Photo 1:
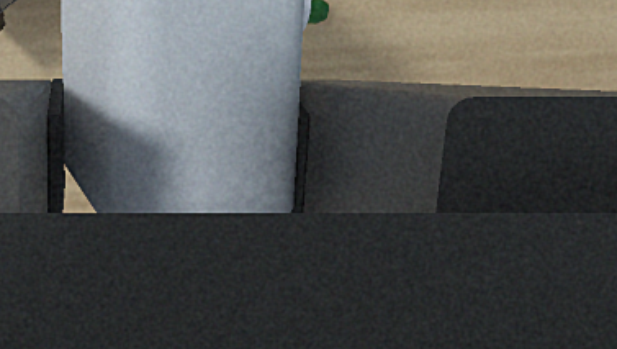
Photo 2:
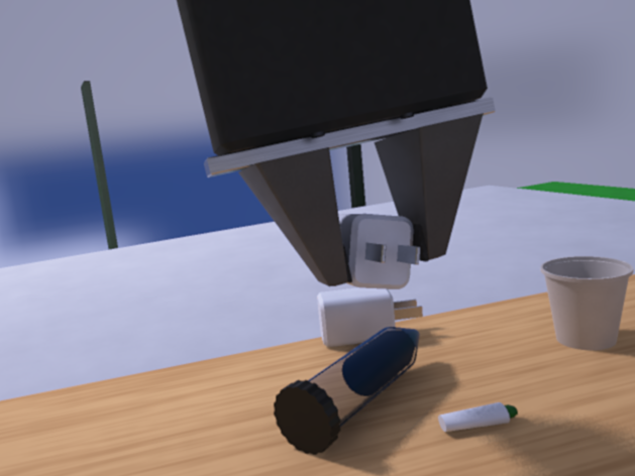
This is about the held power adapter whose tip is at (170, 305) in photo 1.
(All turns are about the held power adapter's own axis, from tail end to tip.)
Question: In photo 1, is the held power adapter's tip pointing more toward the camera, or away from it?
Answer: away

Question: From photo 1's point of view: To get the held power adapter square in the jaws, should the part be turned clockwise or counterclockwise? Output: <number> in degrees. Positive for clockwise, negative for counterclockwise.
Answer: 18

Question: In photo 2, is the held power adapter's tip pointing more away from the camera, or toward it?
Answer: toward
